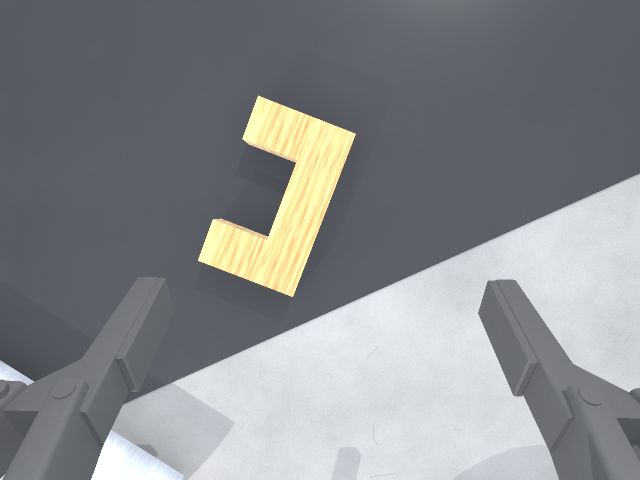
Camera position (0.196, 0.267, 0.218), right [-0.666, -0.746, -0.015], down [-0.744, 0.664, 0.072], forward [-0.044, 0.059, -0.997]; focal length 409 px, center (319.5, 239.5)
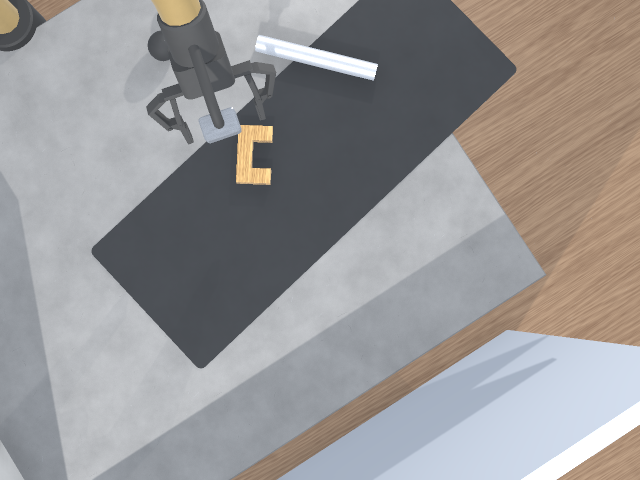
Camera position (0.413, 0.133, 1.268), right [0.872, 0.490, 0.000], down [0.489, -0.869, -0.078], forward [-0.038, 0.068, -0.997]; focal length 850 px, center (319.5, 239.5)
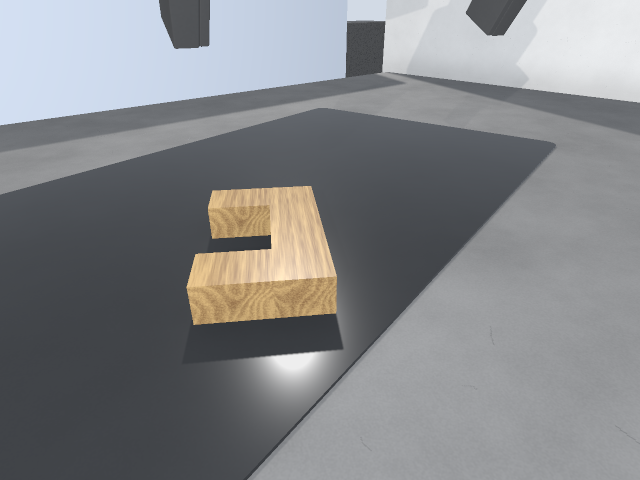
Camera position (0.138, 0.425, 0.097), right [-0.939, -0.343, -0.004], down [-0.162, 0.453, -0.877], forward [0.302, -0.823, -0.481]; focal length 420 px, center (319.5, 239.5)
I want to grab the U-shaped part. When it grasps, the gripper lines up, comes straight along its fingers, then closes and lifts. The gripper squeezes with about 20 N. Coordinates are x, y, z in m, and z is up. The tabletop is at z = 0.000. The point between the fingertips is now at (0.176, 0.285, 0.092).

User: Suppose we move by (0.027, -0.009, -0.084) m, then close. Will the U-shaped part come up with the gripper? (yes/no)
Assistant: yes
